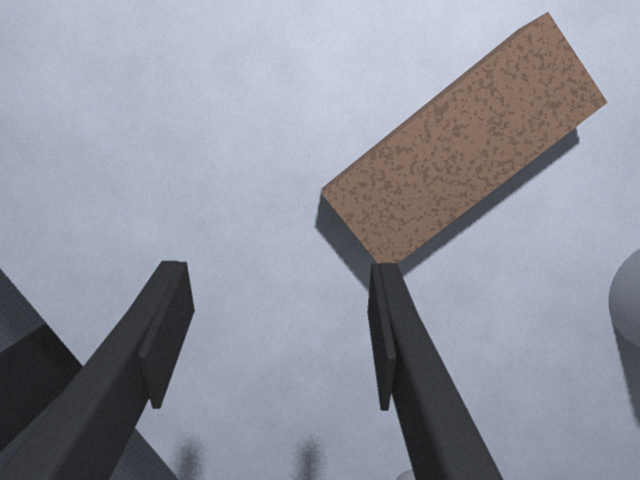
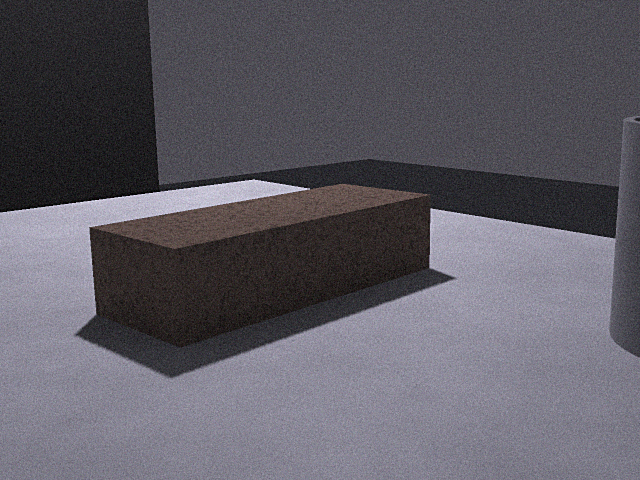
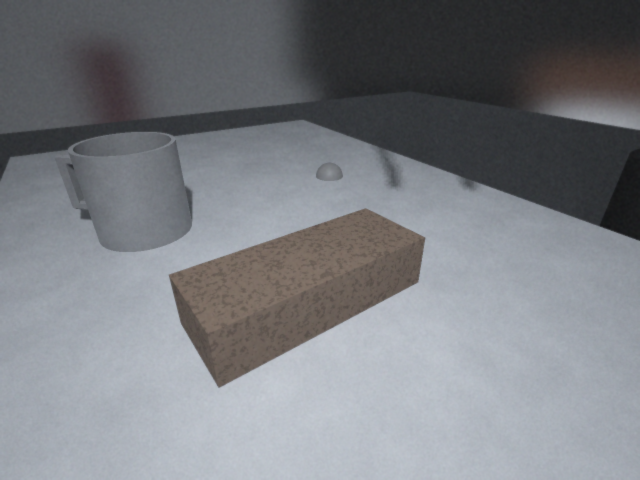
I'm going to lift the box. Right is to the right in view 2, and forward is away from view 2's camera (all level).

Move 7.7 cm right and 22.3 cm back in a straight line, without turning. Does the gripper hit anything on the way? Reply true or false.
false
